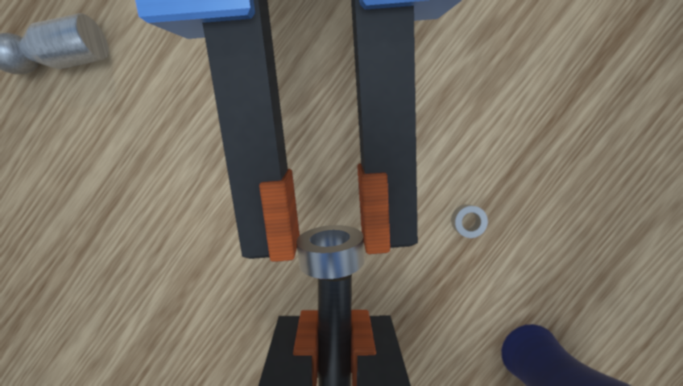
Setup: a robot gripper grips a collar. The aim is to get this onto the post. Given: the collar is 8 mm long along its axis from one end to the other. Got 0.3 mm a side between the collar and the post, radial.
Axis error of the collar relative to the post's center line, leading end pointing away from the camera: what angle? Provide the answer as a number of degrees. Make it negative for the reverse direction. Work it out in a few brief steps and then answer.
If it were straight, the collar would be seen about 72° from end-on
It's seen about 62° from end-on
Its tail end leans 72 - 62 = 10° towards the camera, so its leading end points away from the camera
So: 10
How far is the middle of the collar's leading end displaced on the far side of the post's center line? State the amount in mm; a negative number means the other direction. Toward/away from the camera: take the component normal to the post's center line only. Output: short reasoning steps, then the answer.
Leading end at (332,262), post at (334,274)
Gap along the axis ≈ 6.8 mm
Pushed straight on, it lands at (332,285)
Its miss has a component of 10.7 px towards the camera
Scale that way ≈ 1.25 px/mm
Offset = 10.7 / 1.25 = 8.6 mm
So: -8.6
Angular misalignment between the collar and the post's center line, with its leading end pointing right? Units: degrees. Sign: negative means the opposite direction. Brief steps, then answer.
Leading end at (332,262)
10 mm back along its center line: (329,229)
If it were straight, that would be at (332,227)
The difference has a component of 3.0 px left
At about 3.62 px/mm, that's 3.0 / 3.62 = 0.8 mm
Its tail end leans asin(0.8 / 10) = 5° that way, so its leading end points right
So: 5
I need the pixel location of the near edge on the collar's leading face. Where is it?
(332,279)
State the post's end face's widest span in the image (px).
34 px
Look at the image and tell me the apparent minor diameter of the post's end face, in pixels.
12 px
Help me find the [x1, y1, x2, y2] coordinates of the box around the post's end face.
[317, 269, 351, 281]
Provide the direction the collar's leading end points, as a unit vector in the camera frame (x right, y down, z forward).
[0.08, 0.96, 0.26]
